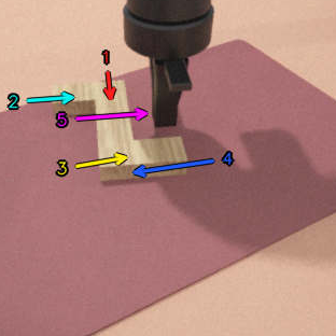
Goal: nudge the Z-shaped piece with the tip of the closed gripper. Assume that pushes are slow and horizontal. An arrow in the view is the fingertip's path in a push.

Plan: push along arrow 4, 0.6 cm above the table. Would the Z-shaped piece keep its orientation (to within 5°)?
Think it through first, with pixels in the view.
The push goes from (212, 161) to (135, 172).
In the view, it goes mostly left.
The center of mass is at (113, 125).
The push's line passes below the center of mass.
Pushing left, below the center of mass, turns it clockwise.
Answer: No
